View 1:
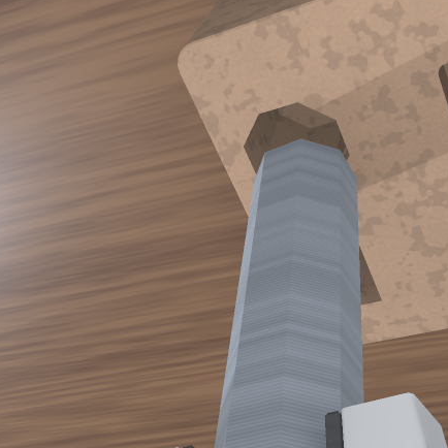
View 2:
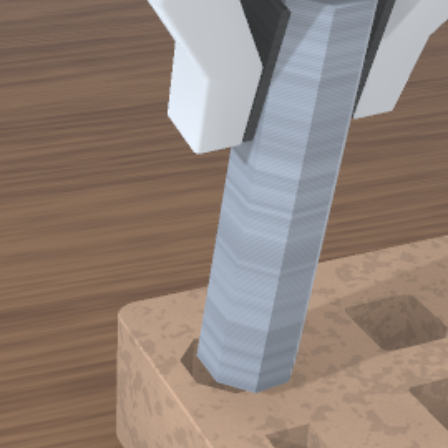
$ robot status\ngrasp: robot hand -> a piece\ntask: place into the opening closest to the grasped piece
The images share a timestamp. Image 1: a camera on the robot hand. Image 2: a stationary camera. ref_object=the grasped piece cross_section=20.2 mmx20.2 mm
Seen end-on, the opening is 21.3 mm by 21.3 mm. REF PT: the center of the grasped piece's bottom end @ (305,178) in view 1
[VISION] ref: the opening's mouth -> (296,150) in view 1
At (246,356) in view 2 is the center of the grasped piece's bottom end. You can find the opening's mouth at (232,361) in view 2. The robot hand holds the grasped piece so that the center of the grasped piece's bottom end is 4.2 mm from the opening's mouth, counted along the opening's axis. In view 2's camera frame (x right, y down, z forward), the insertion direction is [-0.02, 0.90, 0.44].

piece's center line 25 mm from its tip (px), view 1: (299,266)
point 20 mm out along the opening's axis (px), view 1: (283,201)
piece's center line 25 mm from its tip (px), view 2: (264,268)
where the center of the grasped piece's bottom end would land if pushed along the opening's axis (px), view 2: (245,372)
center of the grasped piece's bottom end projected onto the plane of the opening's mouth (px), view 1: (307,168)
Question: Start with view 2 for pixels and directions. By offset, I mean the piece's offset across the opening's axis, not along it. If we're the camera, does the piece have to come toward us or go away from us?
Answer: away from us
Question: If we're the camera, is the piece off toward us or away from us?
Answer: toward us
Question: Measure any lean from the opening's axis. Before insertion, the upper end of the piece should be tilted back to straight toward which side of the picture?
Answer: Left
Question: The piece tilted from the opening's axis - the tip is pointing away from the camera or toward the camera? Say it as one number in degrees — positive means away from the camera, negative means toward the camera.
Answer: 8
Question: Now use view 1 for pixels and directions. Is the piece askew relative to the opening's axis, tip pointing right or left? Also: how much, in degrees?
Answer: left, 6°
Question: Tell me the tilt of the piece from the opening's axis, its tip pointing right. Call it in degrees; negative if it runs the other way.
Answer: -6
